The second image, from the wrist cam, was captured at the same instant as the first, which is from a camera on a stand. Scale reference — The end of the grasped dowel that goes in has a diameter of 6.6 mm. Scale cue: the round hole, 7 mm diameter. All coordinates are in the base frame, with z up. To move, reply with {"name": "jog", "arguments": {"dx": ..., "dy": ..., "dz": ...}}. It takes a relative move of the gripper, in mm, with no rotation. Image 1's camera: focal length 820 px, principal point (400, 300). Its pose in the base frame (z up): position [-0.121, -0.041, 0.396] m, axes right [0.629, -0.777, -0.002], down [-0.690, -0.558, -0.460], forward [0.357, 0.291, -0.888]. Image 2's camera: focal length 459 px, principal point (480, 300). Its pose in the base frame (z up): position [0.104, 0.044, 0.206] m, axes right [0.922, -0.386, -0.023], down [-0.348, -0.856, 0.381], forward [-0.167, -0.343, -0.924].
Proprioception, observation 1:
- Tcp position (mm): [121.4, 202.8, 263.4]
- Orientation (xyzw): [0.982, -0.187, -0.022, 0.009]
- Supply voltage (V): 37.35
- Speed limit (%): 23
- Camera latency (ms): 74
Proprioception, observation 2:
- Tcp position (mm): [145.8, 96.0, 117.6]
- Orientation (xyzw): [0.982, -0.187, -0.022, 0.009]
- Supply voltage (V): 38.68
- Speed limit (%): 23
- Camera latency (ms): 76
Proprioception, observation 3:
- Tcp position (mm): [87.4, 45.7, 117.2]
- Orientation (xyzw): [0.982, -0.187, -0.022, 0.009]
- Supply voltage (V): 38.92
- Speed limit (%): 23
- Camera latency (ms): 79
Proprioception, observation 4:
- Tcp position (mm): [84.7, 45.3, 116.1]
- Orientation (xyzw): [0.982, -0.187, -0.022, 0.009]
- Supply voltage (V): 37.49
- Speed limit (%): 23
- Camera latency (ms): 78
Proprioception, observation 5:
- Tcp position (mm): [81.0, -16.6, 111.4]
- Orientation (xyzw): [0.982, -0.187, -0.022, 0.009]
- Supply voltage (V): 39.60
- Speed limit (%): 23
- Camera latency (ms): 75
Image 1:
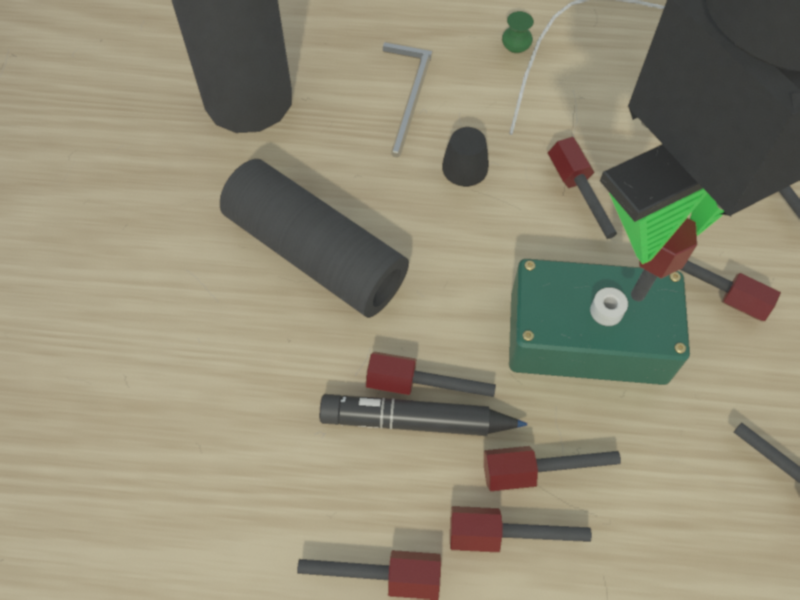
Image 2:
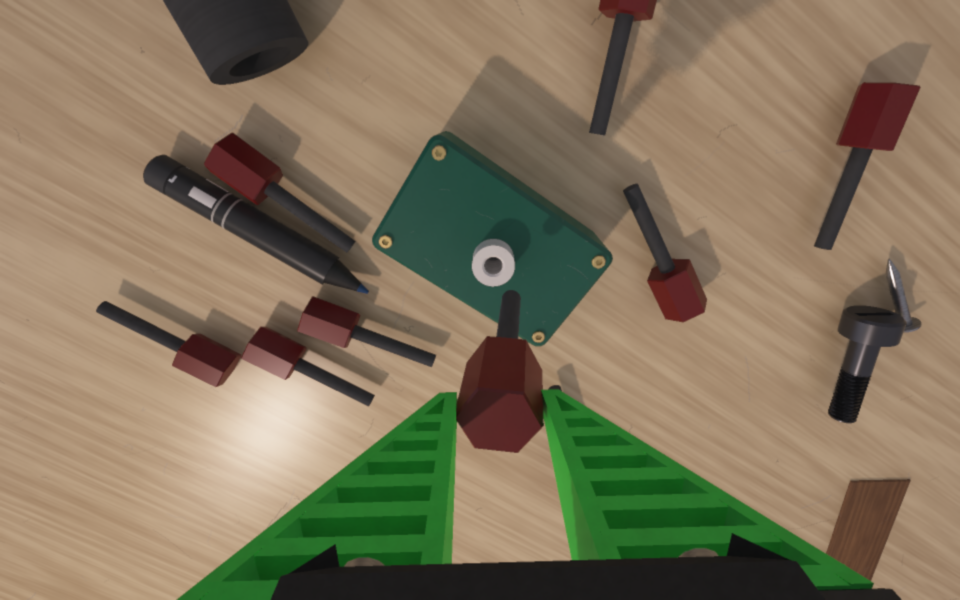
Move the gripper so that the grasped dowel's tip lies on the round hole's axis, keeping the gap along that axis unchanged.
{"name": "jog", "arguments": {"dx": -3.1, "dy": 9.0, "dz": 0.0}}
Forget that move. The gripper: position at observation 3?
[87.4, 45.7, 117.2]
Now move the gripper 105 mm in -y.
{"name": "jog", "arguments": {"dx": 0.0, "dy": -105.0, "dz": 0.0}}
